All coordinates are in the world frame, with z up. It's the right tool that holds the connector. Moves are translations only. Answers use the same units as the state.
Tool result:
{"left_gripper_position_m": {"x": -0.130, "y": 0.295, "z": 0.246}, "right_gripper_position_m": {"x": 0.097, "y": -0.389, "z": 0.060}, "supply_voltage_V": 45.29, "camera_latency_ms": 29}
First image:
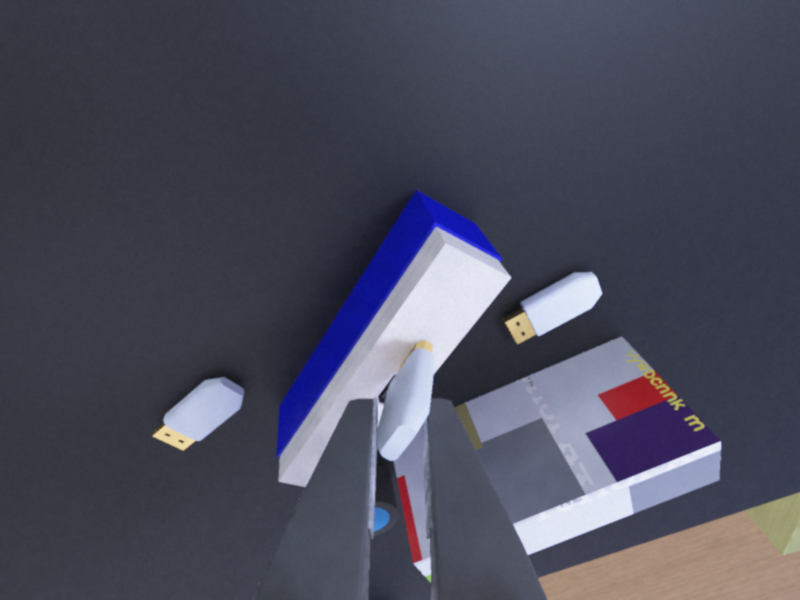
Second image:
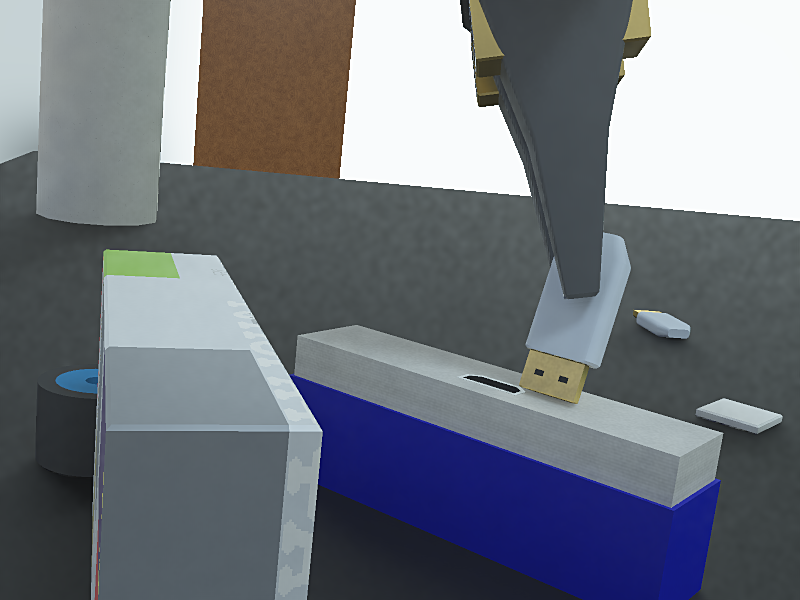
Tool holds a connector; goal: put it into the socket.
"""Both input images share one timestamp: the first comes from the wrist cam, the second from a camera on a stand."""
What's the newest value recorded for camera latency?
29 ms
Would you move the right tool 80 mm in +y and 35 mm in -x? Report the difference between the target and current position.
{"x": -0.035, "y": 0.080, "z": 0.000}
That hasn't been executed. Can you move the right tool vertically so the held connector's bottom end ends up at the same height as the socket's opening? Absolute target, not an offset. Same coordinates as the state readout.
{"x": 0.097, "y": -0.389, "z": 0.059}
